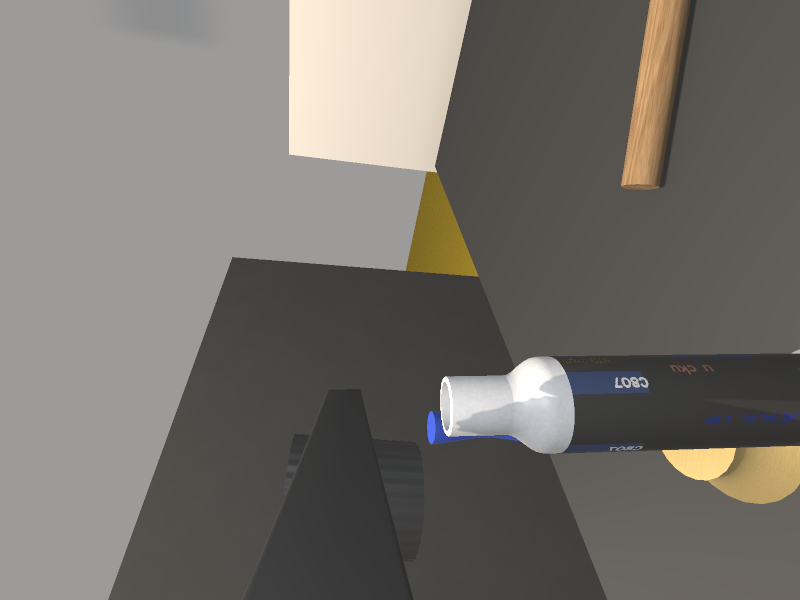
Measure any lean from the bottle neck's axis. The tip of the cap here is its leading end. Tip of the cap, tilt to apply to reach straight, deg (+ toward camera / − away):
5°
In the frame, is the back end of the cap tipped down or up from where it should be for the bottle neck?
up
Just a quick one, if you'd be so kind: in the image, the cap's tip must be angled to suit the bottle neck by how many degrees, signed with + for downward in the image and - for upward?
-5°
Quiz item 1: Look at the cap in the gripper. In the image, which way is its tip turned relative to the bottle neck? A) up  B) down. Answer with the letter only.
B
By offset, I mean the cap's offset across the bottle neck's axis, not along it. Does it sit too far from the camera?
No.
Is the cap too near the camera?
Yes
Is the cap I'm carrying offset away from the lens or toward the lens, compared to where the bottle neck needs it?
It's offset toward the lens.
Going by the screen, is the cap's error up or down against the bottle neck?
The error is down on the screen.
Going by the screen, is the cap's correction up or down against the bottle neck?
The correction is up on the screen.
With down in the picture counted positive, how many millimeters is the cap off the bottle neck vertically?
17.7 mm
